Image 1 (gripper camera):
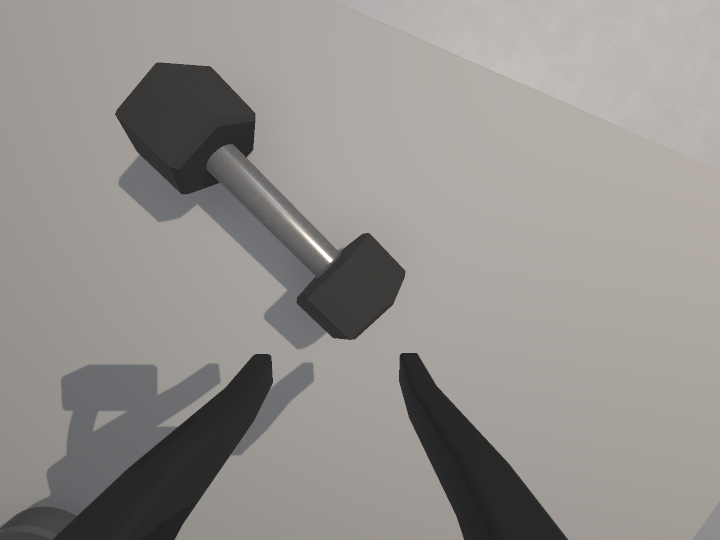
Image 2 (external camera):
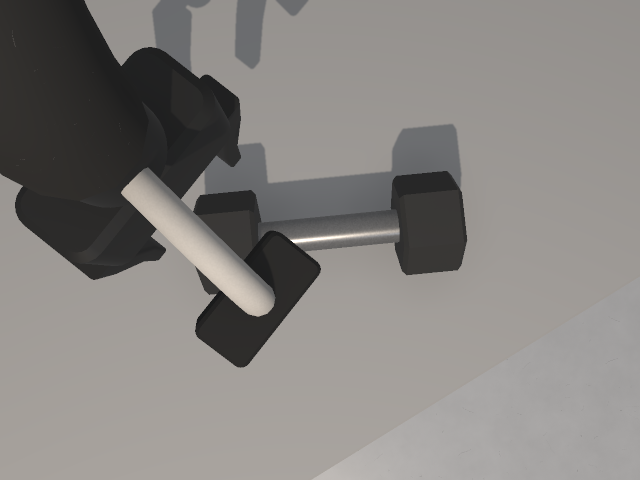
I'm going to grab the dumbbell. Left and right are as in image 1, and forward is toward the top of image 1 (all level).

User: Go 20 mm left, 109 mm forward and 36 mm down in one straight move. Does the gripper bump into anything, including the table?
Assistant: No
